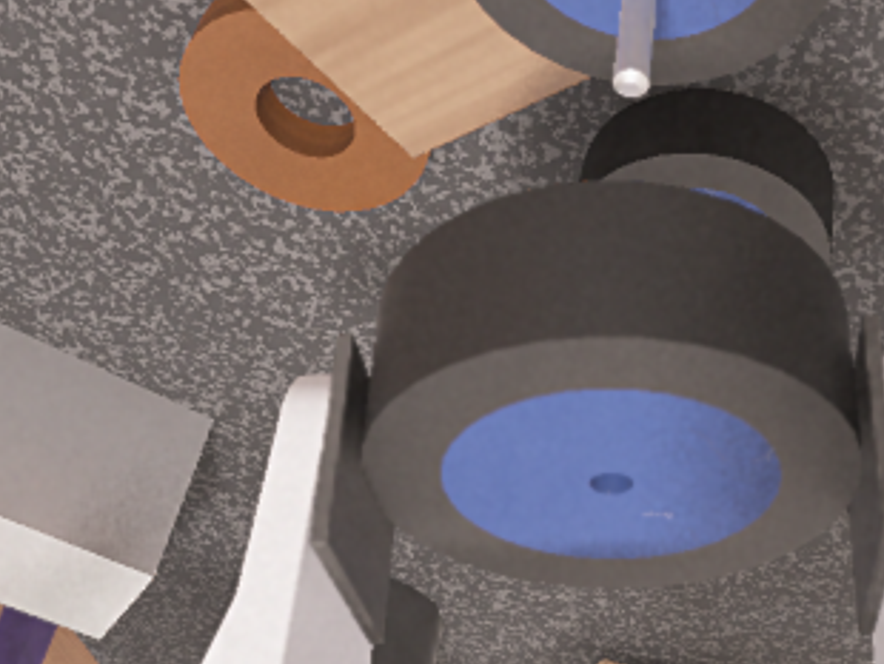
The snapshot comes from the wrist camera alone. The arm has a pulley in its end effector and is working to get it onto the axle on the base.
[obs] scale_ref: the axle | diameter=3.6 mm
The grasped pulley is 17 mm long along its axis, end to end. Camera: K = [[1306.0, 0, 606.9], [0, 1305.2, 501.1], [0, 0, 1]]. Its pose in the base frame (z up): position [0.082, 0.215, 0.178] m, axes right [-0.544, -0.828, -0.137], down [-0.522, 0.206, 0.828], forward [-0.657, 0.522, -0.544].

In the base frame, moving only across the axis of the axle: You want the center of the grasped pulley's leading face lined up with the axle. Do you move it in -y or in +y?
-y
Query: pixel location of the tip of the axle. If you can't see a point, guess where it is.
(630, 89)
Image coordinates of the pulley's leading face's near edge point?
(628, 174)
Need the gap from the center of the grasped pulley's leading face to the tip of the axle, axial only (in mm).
23.0
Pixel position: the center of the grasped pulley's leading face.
(612, 336)
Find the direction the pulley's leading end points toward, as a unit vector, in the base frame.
[0.14, 0.06, -0.99]
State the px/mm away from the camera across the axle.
7.5
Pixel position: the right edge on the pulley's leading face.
(841, 345)
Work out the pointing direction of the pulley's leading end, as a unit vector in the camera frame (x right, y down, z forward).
[0.01, -0.88, 0.48]
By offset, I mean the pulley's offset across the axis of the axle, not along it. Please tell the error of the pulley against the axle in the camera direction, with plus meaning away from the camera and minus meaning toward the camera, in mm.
+9.9 mm
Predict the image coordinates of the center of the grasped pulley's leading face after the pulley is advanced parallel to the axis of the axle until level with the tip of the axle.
(629, 159)
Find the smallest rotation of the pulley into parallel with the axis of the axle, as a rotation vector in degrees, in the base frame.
[-4, 2, 0]
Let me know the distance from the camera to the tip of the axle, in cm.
13.7 cm
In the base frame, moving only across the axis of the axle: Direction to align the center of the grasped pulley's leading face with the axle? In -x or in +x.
+x
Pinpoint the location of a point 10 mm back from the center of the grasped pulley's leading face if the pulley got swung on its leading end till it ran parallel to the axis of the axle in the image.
(604, 422)
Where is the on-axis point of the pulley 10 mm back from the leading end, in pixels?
(611, 422)
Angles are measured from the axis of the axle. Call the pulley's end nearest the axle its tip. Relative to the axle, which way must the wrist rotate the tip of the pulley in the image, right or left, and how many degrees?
Right, 4 degrees
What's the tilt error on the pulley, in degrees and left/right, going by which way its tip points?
4° left
